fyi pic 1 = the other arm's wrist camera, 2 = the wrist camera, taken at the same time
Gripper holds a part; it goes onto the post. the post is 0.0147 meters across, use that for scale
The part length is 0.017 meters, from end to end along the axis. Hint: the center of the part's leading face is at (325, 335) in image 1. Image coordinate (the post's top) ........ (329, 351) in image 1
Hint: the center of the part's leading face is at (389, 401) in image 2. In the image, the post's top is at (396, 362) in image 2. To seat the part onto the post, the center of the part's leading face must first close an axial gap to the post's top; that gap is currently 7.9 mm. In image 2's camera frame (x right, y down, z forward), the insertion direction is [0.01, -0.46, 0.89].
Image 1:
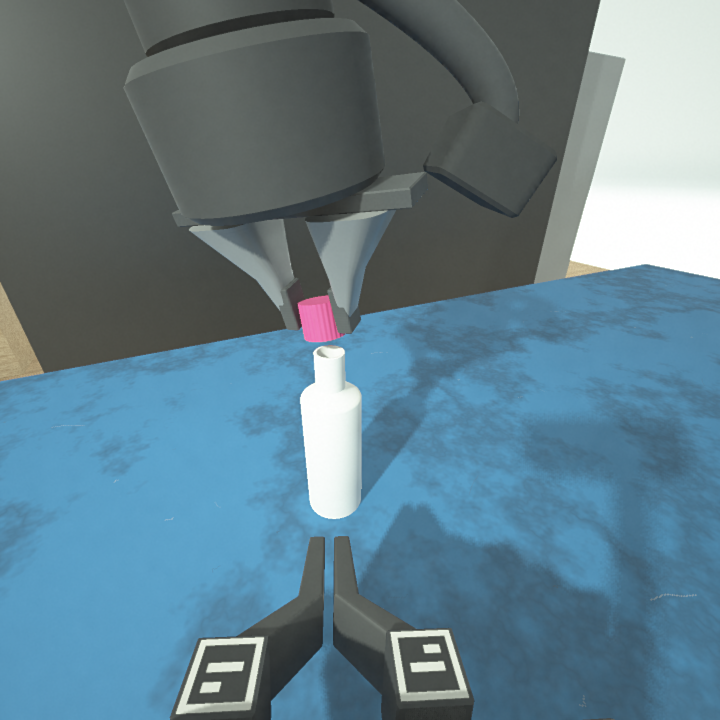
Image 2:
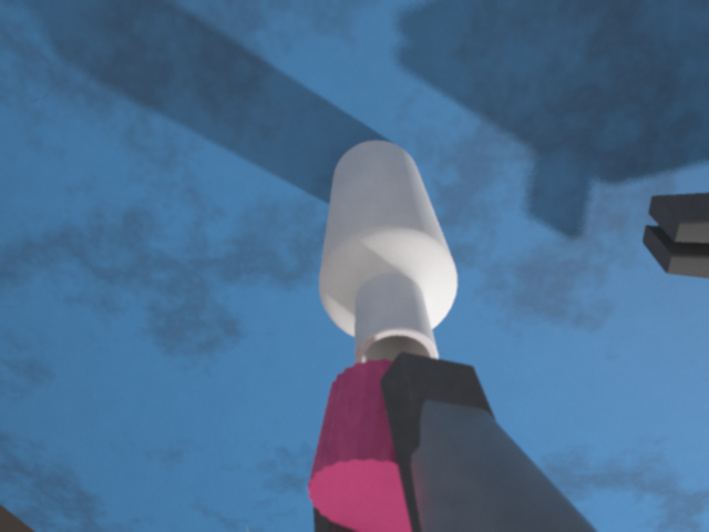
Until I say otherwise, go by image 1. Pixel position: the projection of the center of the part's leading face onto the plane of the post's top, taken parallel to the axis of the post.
(326, 350)

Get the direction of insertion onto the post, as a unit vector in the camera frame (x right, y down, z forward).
[0.00, 0.88, 0.48]

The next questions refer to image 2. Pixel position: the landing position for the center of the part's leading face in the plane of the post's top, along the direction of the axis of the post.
(387, 369)

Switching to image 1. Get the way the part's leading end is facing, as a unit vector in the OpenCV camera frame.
[0.14, 0.93, 0.35]

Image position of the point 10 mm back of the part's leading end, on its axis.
(322, 314)

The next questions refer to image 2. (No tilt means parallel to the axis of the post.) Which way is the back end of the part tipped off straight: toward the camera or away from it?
The back end is tipped away from the camera.

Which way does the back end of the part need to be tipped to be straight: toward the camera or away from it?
The back end needs to be tipped toward the camera.

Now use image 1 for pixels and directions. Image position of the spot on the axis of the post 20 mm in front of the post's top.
(327, 311)

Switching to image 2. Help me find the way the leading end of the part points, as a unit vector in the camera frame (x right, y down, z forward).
[0.15, -0.57, 0.81]

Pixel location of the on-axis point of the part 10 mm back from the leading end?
(384, 457)

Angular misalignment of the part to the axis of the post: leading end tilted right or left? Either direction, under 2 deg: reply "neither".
right

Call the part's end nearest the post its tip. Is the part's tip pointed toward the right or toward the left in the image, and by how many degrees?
Toward the right, 9°

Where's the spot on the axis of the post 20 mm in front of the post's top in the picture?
(407, 458)

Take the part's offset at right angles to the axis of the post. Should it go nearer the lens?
Yes

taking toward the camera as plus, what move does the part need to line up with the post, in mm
+1.2 mm

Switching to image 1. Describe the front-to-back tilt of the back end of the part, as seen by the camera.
Leaning away from the camera
